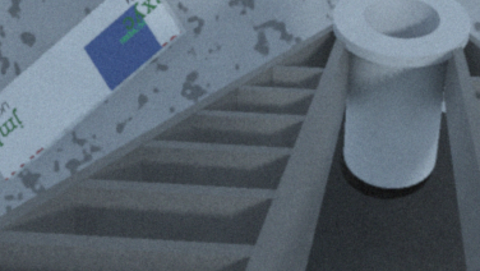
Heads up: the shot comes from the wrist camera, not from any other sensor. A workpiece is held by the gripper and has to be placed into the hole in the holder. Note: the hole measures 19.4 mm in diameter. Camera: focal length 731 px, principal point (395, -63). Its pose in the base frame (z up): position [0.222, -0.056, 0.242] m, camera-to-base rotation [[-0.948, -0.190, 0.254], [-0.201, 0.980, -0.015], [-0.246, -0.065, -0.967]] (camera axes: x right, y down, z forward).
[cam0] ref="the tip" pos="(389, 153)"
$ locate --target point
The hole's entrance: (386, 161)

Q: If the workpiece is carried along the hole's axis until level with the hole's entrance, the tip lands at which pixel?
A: (388, 181)
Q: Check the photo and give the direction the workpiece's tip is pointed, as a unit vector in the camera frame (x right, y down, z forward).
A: [-0.07, 0.90, 0.44]
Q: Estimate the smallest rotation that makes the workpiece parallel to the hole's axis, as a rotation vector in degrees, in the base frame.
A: [-4, 0, 0]
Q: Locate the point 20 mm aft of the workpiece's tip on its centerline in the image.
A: (397, 70)
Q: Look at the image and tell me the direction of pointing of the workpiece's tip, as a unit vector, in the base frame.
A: [0.01, 0.88, -0.47]
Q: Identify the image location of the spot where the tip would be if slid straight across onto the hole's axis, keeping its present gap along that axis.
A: (387, 133)
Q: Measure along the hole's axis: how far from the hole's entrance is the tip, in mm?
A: 8 mm
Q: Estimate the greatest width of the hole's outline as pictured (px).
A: 93 px
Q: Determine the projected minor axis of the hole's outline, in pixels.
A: 71 px
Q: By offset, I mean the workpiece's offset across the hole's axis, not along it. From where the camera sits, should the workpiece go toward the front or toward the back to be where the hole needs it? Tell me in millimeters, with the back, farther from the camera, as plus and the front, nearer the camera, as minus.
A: +5 mm
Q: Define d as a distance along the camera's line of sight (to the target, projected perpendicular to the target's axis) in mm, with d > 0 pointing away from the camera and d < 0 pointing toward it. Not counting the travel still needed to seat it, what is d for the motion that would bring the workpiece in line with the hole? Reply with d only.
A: 5
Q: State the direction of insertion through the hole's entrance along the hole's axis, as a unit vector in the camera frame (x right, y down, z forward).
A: [-0.04, 0.87, 0.50]
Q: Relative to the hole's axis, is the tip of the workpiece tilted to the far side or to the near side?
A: near side
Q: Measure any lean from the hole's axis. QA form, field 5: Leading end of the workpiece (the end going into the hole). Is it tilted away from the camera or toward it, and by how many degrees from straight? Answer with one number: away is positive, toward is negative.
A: -4°
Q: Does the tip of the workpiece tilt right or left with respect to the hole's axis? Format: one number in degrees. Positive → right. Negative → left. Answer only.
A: -2
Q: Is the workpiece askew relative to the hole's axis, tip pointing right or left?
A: left
